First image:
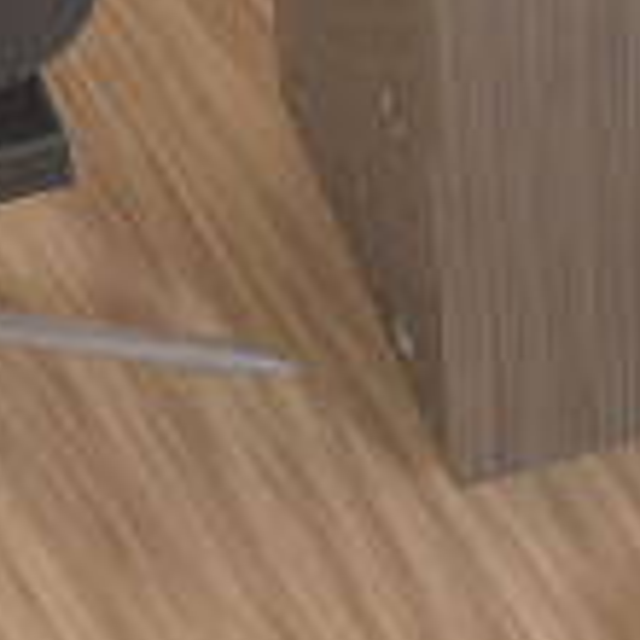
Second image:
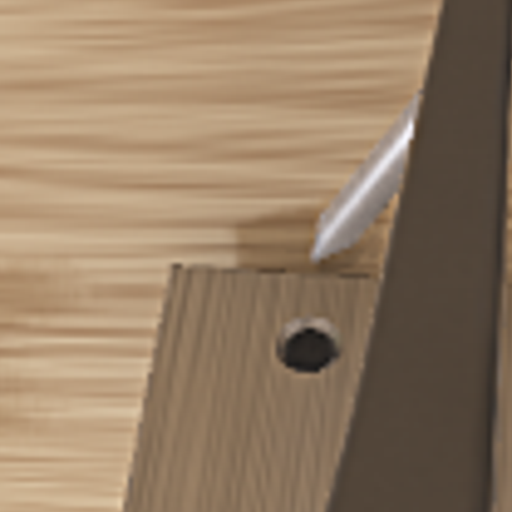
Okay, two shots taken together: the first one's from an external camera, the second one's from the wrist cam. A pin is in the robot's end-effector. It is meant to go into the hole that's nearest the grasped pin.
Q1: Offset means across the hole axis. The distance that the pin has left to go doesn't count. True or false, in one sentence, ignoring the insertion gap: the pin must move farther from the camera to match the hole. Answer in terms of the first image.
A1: False, it must not move farther from the camera.

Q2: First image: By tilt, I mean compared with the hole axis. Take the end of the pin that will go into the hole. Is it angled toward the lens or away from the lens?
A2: Toward the lens

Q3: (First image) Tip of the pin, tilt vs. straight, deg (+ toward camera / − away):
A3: 15.1°

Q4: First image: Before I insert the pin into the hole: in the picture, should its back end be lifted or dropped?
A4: Dropped

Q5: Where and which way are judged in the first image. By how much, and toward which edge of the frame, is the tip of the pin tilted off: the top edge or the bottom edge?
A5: 22.8° toward the bottom edge
